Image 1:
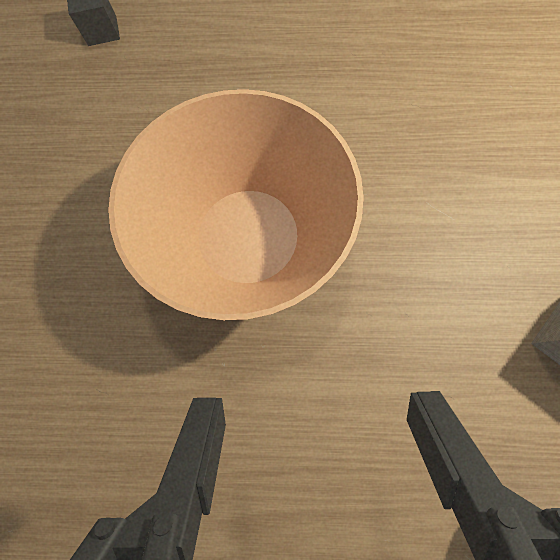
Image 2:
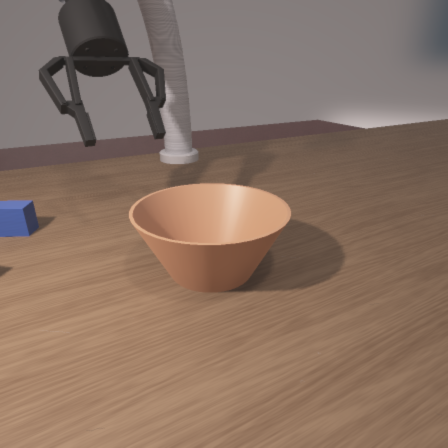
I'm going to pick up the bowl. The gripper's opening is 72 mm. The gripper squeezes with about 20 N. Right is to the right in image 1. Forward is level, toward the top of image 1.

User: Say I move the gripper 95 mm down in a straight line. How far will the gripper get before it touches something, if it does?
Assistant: All the way
